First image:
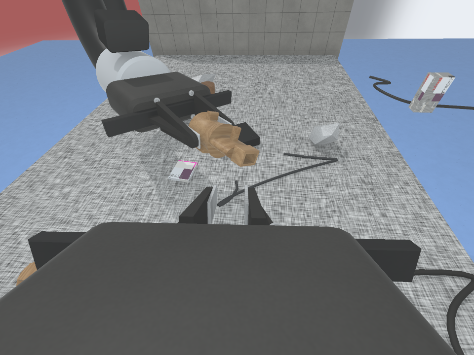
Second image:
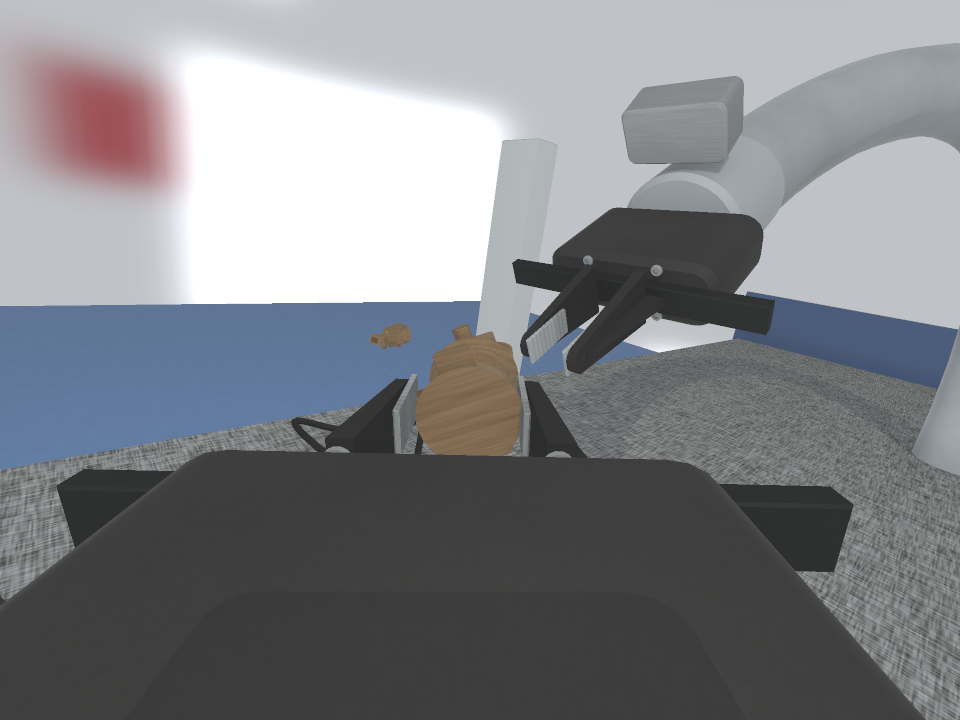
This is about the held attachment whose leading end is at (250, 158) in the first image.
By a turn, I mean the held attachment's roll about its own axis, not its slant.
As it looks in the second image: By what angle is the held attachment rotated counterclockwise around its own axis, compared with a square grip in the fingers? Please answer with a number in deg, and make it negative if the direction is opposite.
19
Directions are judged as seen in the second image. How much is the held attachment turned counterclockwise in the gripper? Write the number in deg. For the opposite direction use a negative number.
19
